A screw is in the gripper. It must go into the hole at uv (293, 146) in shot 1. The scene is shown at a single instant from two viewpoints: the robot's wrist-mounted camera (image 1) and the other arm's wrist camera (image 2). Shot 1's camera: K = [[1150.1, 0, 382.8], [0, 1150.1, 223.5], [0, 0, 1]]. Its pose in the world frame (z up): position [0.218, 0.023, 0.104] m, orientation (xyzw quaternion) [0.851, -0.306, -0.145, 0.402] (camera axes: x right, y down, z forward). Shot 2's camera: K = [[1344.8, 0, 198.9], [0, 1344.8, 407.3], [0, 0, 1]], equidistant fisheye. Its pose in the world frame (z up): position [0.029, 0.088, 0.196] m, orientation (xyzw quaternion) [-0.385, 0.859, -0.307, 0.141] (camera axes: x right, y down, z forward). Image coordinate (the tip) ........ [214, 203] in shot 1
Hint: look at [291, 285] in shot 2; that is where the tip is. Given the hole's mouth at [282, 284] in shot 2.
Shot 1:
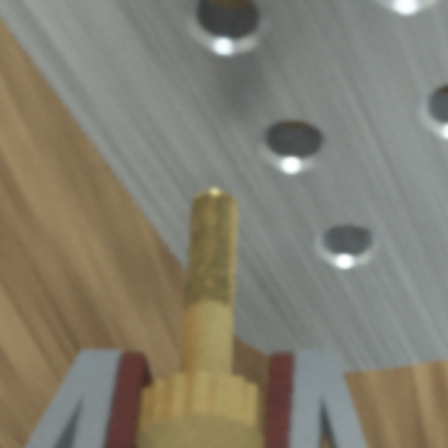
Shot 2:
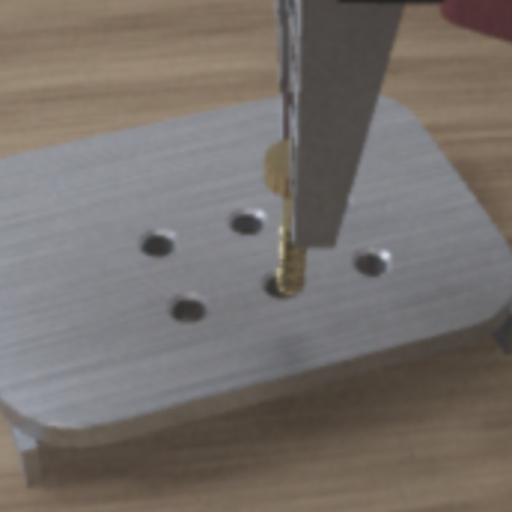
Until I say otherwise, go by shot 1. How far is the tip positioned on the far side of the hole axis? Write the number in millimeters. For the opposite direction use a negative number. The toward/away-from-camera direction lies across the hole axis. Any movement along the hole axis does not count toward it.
1.9

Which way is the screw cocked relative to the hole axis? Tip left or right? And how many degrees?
left, 3 deg

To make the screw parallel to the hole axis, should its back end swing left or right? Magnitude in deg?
left, 3 deg

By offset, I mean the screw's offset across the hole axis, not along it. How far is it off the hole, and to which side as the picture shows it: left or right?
7.8 mm to the left

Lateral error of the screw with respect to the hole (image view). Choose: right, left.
Left

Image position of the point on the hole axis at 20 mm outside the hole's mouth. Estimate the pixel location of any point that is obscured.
[283, 294]

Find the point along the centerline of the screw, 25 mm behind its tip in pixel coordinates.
[203, 412]

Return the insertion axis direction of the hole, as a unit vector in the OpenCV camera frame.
[0.00, -0.77, 0.64]

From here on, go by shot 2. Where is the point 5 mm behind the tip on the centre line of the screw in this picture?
[292, 264]

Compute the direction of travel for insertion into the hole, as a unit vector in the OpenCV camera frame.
[0.01, 0.64, 0.77]

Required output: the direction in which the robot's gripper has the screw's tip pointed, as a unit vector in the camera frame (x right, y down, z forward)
[-0.01, 0.67, 0.74]

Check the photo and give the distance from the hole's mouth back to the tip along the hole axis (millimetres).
7.7 mm

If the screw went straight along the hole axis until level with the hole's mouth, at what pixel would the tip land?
[289, 314]

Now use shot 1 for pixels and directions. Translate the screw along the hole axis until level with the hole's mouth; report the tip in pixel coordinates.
[221, 150]

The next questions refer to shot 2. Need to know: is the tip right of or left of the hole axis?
right

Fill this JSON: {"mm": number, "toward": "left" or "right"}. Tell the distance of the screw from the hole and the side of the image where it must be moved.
{"mm": 1.7, "toward": "left"}
